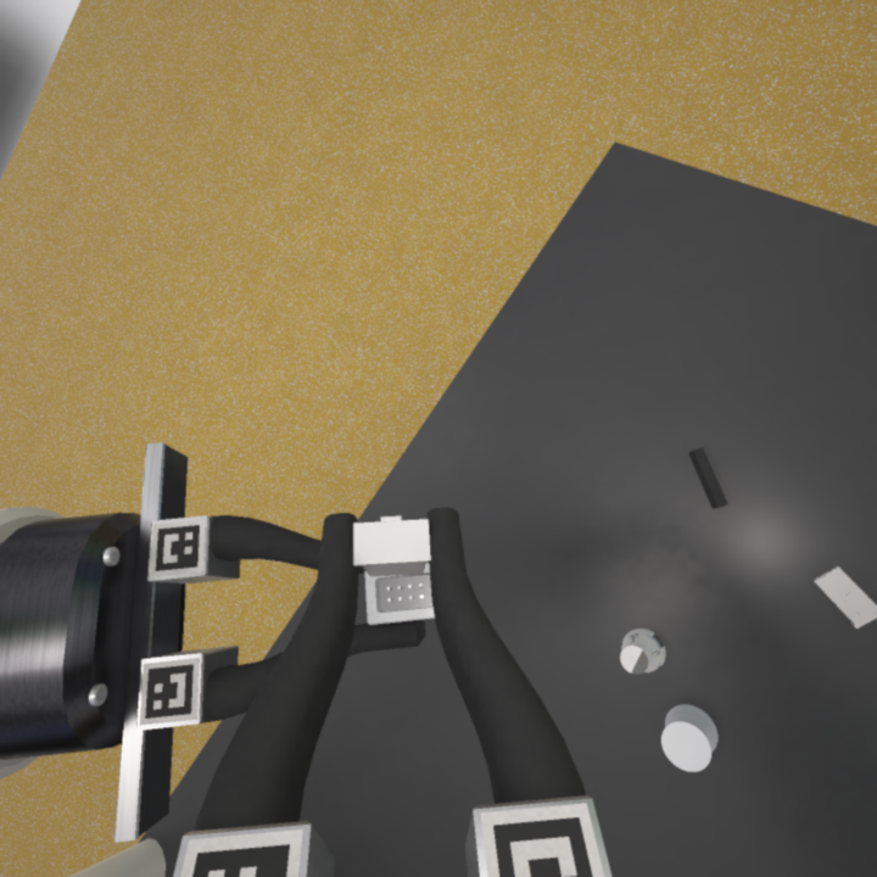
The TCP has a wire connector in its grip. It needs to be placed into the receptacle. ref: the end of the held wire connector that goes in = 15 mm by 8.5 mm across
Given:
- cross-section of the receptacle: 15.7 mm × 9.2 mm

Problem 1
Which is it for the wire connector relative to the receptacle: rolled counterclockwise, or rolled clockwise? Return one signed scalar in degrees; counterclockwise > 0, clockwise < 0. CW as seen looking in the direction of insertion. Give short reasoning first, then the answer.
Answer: Across its leading end, its midline runs from (368, 561) to (423, 557)
Matched to the receptacle, that would run from (368, 562) to (423, 556)
So it's rolled about 2° clockwise
Answer: -2
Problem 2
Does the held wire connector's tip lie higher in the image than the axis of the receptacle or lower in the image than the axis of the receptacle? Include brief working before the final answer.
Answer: Leading end at (396, 559), receptacle at (404, 592)
Gap along the axis ≈ 3.0 mm
Pushed straight in, it lands at (397, 560)
Its miss has a component of 32.3 px up in the image
Scale that way ≈ 3.76 px/mm
Offset = 32.3 / 3.76 = 8.6 mm
Answer: higher
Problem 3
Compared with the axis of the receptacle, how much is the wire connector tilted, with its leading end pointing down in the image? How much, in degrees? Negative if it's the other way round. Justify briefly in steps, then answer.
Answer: Leading end at (396, 559)
20 mm back along its center line: (393, 548)
If it were straight, that would be at (390, 552)
The difference has a component of 4.7 px up in the image
At about 4.34 px/mm, that's 4.7 / 4.34 = 1.1 mm
Its tail end leans asin(1.1 / 20) = 3° that way, so its leading end points down in the image
Answer: 3
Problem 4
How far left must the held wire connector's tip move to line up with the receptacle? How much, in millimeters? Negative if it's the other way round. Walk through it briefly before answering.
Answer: Leading end at (396, 559), receptacle at (404, 592)
Gap along the axis ≈ 3.0 mm
Pushed straight in, it lands at (397, 560)
Its miss has a component of 8.4 px left
Scale that way ≈ 3.63 px/mm
Offset = 8.4 / 3.63 = 2.3 mm
Answer: -2.3
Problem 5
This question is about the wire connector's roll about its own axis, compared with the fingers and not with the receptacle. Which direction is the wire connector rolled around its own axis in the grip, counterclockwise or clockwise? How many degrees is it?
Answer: 0 degrees
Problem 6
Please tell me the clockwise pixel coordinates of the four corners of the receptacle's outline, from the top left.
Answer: (374, 578), (431, 572), (435, 607), (376, 613)
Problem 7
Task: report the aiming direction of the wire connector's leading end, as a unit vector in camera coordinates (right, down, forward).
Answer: [-0.04, 0.36, 0.93]
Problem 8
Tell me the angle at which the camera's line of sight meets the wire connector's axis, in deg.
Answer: 8 degrees
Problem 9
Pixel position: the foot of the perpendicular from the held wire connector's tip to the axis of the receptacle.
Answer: (404, 592)
